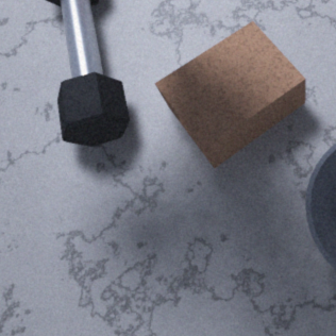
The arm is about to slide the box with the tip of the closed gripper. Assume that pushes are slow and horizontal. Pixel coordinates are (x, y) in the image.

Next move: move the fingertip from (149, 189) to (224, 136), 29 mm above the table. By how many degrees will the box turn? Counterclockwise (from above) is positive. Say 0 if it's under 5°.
13
